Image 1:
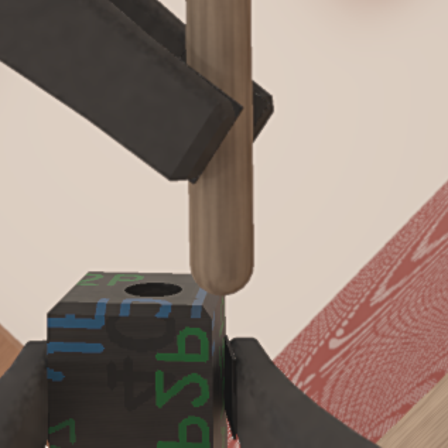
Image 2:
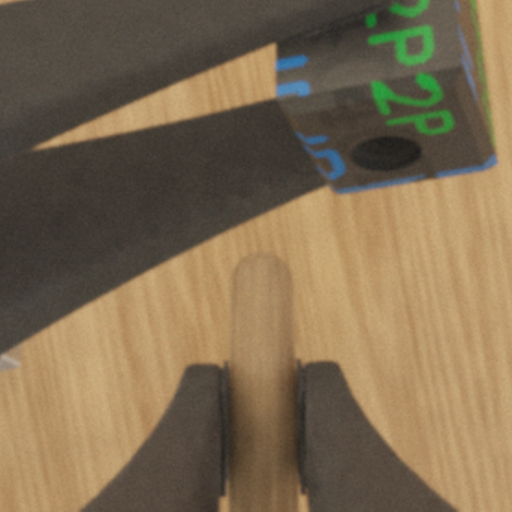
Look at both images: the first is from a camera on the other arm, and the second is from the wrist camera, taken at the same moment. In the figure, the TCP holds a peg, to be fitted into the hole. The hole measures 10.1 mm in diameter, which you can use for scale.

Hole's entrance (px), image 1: x=153, y=289
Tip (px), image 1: x=222, y=294
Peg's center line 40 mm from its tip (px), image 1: x=218, y=21
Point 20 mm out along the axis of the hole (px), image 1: x=151, y=174
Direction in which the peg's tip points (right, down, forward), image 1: [0.02, 1.00, 0.04]
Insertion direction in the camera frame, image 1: [0.02, 1.00, 0.04]
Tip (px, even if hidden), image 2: x=261, y=255
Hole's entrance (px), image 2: x=386, y=154
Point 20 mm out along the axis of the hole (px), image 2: x=396, y=288
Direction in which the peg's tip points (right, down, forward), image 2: [-0.03, -0.82, 0.57]
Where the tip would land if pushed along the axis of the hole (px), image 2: x=261, y=222
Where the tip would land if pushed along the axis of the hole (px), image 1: x=222, y=330
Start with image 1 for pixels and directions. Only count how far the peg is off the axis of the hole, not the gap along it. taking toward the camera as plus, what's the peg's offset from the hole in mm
+25 mm
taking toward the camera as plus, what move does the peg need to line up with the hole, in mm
-25 mm
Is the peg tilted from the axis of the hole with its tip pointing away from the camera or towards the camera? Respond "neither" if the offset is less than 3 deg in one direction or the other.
neither
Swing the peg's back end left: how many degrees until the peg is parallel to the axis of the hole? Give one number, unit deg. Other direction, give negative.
0
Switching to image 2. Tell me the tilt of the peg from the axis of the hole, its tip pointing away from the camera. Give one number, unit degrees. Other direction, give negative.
0
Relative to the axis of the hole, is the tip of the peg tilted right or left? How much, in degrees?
0 deg
